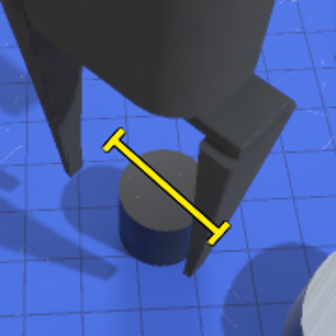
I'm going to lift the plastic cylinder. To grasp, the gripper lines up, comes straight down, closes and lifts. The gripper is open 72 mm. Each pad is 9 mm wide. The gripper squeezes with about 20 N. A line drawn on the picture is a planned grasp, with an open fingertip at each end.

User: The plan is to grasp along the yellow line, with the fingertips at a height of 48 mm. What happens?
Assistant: The fingers miss it, and close on air.
